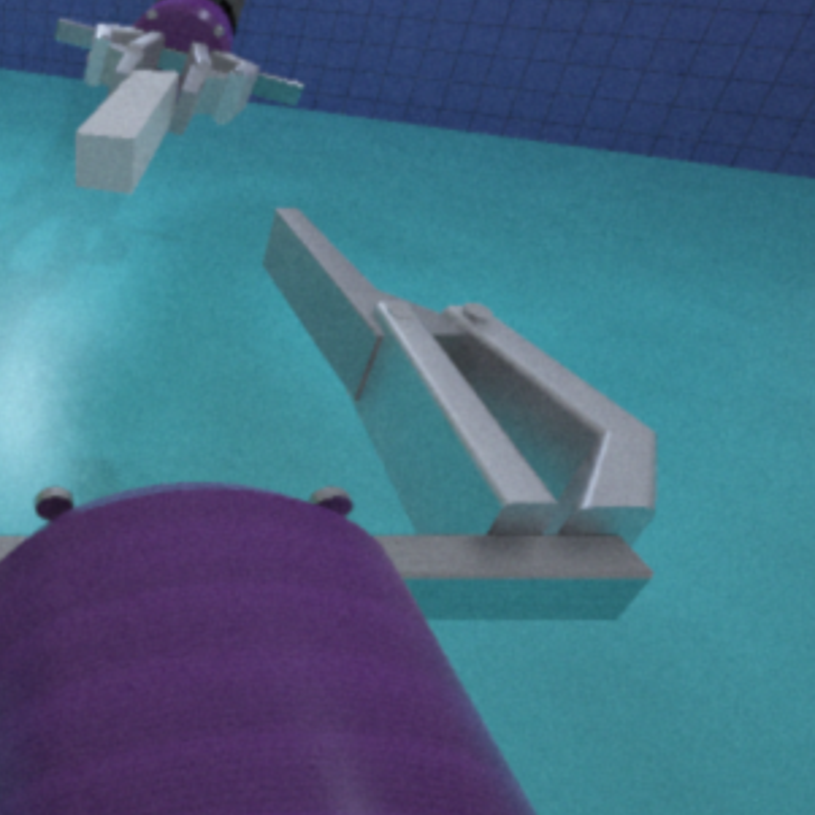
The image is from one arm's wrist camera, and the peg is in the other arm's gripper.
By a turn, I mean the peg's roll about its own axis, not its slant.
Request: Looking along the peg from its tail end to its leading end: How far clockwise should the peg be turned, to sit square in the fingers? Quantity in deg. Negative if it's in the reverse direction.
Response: -13

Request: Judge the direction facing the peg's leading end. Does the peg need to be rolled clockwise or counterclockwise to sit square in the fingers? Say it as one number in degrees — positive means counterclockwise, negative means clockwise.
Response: -13

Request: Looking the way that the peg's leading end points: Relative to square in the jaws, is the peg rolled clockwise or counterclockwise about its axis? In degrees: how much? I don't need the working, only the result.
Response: 13° clockwise
